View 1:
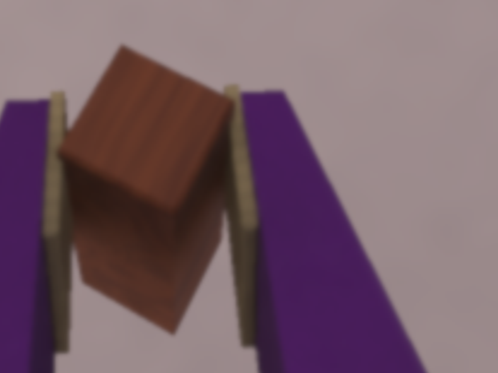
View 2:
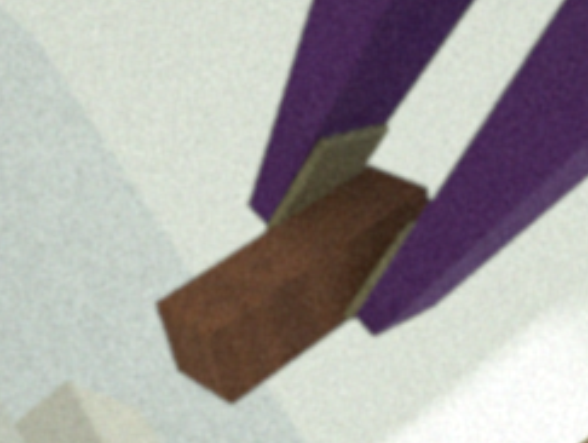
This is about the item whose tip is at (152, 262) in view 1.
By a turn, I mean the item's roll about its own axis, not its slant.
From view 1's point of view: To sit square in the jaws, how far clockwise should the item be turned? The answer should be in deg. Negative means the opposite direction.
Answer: -31
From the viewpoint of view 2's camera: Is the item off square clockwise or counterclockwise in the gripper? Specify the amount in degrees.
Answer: counterclockwise, 31°
